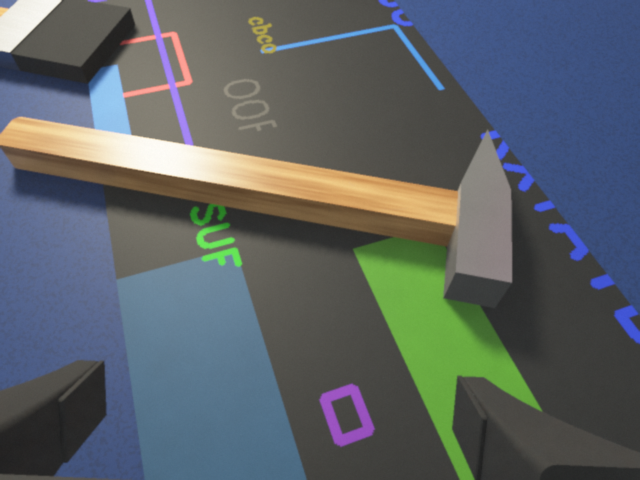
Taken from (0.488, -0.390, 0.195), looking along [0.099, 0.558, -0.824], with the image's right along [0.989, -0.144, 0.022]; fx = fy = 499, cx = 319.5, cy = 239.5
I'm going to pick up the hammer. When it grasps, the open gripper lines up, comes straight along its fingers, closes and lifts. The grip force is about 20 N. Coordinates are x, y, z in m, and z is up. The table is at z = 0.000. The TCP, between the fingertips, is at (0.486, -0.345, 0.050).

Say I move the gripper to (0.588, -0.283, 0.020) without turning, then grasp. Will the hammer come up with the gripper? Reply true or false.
true

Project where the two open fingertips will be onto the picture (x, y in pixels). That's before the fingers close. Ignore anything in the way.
(389, 236) and (624, 246)

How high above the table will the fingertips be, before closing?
0.020 m

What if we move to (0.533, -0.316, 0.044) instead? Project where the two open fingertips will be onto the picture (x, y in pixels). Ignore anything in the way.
(262, 290) and (558, 302)
